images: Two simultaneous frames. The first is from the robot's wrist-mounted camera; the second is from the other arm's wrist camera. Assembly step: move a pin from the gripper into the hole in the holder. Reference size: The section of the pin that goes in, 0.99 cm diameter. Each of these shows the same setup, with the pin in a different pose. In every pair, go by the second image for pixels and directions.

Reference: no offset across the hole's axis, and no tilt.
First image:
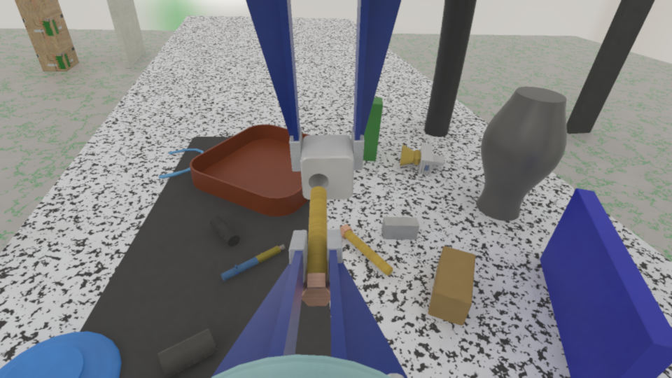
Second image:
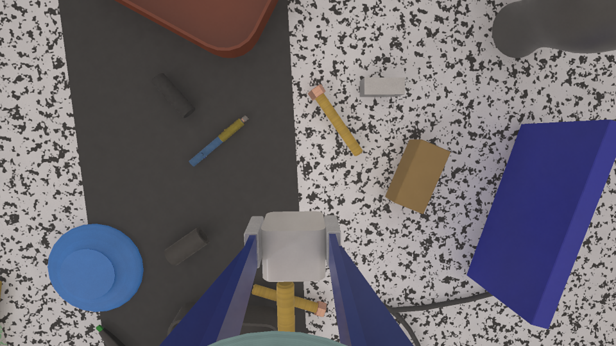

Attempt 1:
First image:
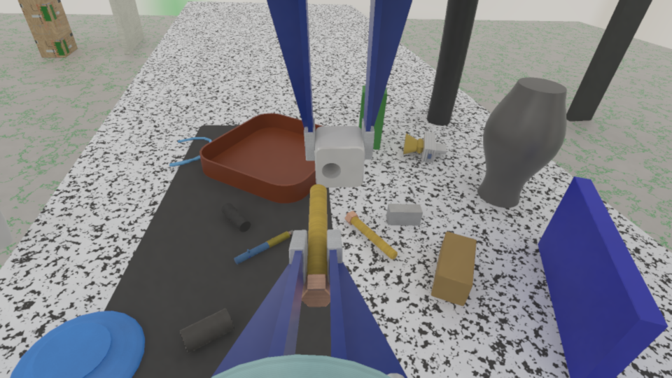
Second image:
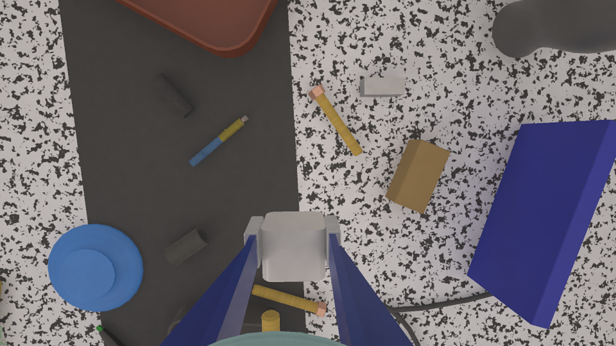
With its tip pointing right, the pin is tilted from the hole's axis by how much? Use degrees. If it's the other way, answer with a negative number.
0

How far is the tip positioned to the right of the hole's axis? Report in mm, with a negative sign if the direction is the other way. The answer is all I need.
-8.6

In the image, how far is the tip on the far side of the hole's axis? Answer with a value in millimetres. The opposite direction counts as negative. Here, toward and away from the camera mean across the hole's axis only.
-4.4

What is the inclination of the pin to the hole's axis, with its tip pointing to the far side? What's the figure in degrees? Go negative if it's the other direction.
0

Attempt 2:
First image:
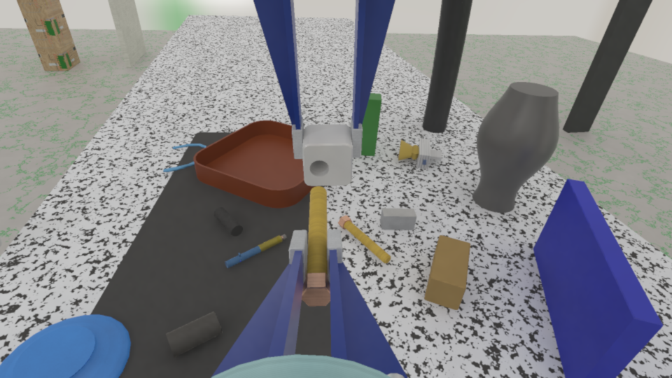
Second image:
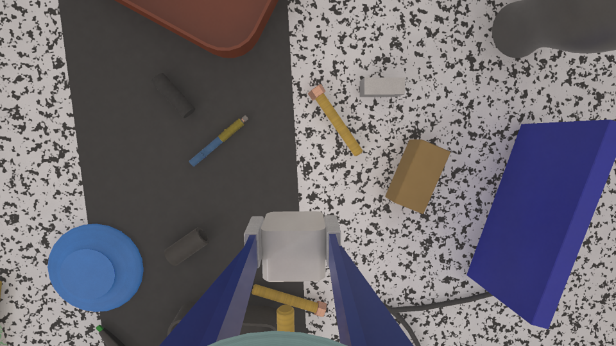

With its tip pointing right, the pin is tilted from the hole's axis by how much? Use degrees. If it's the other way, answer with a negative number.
0

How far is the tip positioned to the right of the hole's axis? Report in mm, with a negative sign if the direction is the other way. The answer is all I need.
-0.3

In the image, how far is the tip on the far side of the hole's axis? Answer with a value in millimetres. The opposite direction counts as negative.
-0.4

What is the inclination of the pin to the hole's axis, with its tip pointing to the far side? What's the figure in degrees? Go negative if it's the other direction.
0

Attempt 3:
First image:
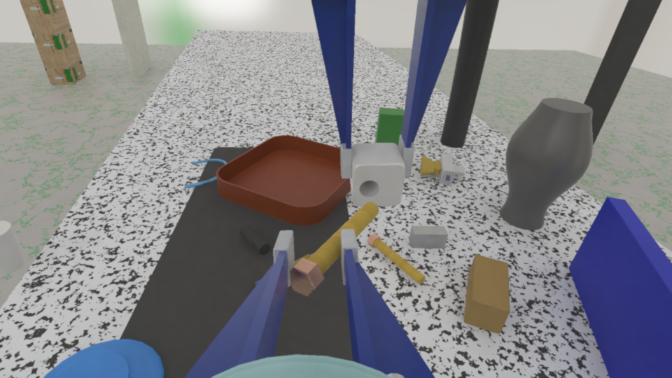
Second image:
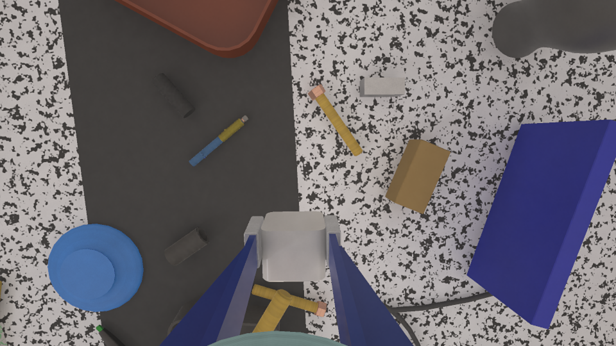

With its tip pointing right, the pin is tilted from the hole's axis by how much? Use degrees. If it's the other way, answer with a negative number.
32

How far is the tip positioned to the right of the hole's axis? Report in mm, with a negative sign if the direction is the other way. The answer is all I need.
0.1

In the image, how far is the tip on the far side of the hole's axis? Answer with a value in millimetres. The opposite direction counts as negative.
2.0

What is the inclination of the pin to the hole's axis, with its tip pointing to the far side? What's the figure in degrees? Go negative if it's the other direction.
7

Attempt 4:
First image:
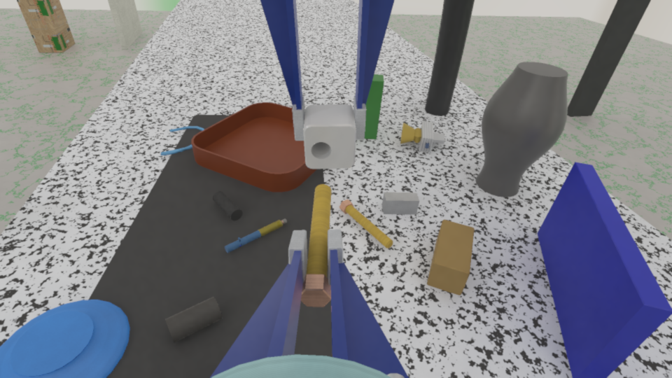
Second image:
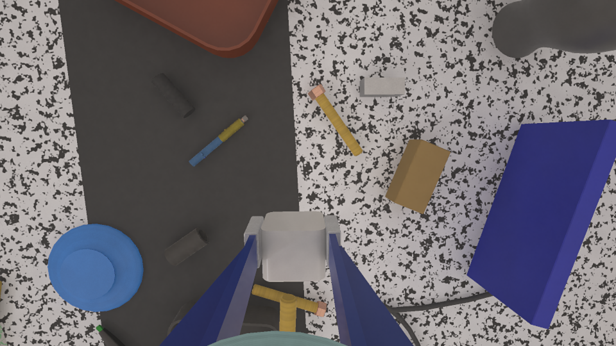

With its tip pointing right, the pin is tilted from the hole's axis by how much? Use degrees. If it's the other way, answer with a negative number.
3

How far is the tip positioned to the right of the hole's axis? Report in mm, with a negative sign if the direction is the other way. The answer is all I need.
1.7

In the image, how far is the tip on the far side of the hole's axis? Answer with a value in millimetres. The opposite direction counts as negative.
11.0

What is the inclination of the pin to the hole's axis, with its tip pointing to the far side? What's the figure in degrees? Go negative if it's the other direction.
0

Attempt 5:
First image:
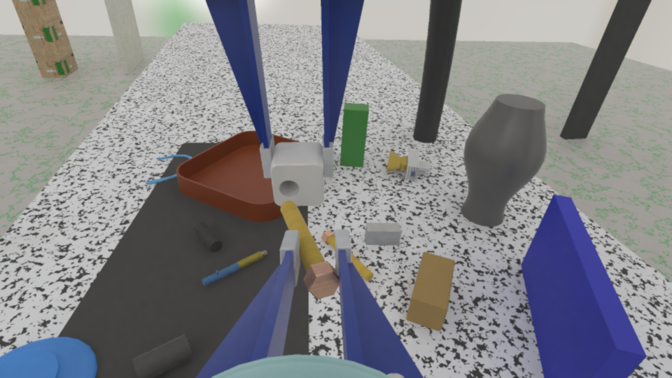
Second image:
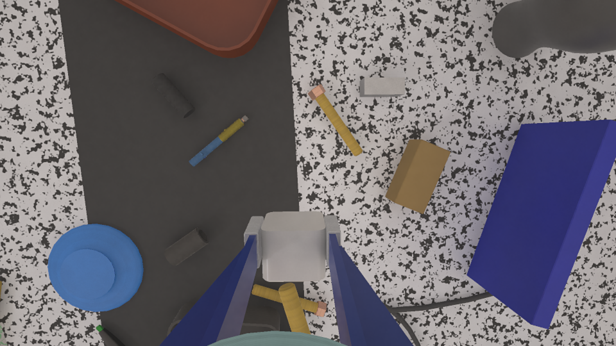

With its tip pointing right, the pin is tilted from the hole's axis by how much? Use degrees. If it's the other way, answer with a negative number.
-17

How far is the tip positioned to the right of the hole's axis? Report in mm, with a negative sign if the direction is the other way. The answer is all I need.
0.3

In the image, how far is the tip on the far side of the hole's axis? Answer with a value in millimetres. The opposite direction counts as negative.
3.9

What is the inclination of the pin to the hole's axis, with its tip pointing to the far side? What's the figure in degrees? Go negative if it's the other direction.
12
